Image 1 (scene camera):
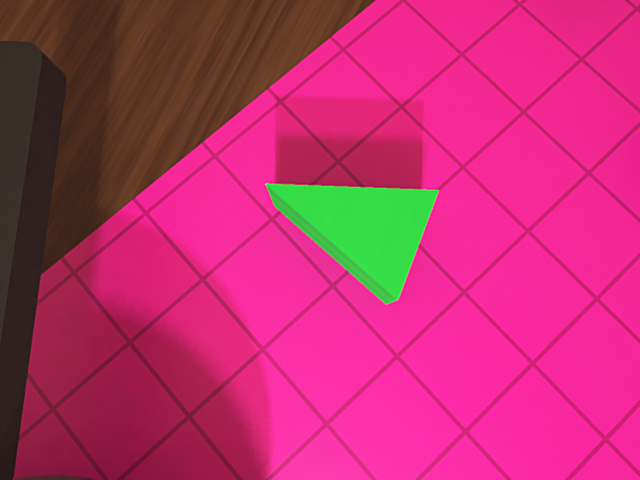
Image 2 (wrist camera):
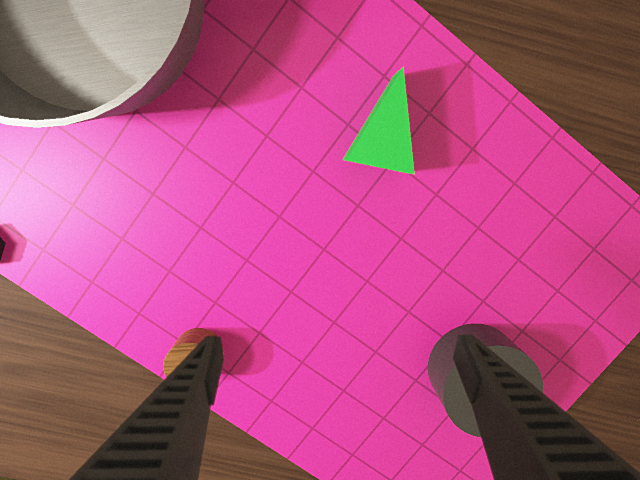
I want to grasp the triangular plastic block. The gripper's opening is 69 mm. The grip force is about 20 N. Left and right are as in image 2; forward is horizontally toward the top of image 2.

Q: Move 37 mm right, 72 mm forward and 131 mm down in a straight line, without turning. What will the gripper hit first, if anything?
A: Nothing
